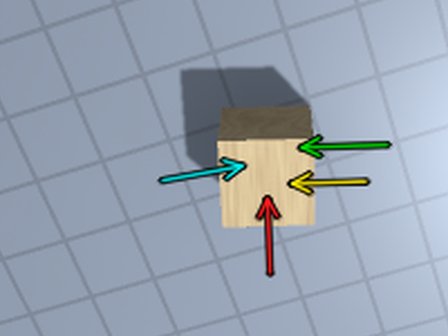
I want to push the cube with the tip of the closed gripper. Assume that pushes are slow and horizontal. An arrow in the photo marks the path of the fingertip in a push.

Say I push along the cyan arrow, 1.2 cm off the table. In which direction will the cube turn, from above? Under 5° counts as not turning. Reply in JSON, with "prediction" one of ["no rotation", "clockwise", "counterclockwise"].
{"prediction": "no rotation"}
